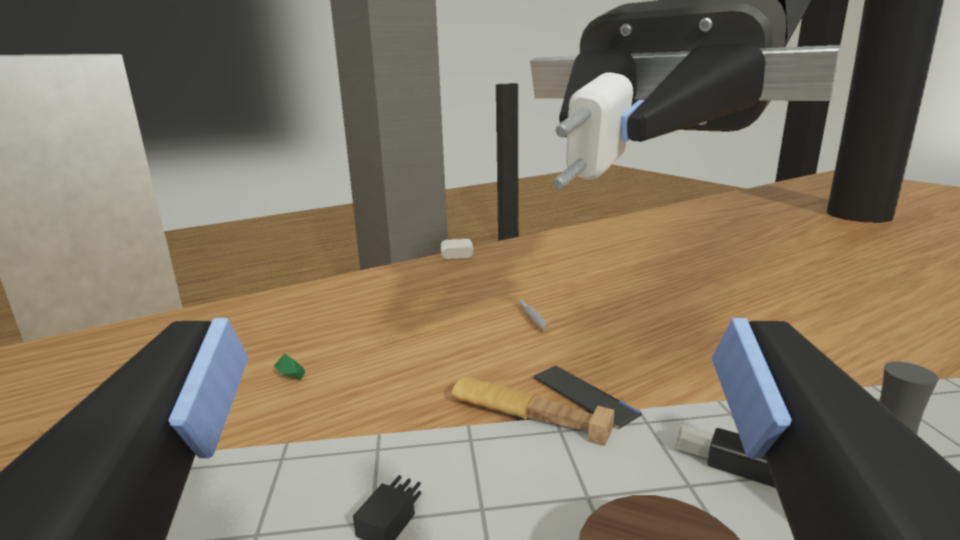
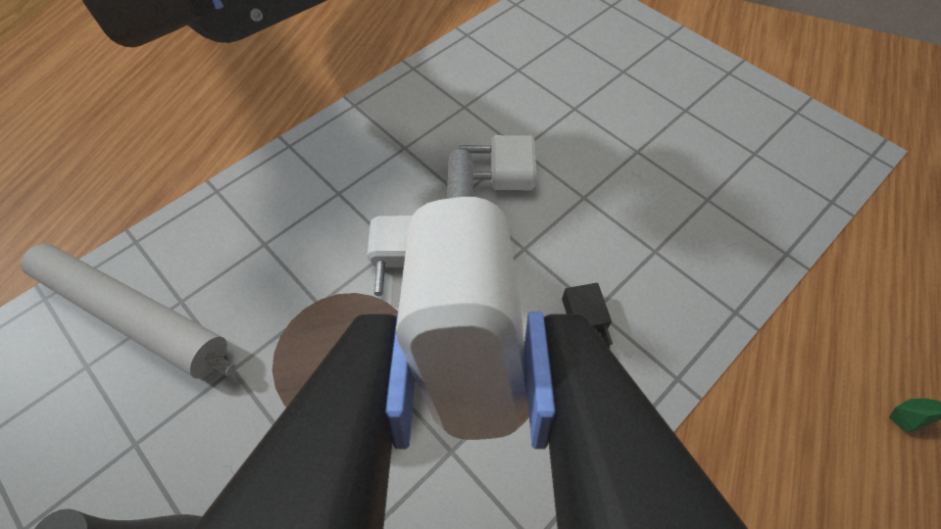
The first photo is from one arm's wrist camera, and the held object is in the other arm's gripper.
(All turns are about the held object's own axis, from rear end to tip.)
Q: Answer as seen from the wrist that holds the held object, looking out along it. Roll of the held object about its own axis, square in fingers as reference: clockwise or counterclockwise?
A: counterclockwise
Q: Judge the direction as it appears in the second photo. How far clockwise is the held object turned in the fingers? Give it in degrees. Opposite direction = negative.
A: -10
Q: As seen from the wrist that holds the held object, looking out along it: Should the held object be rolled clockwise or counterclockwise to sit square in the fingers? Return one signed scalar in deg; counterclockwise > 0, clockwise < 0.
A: -10
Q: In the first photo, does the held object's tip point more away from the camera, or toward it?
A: toward
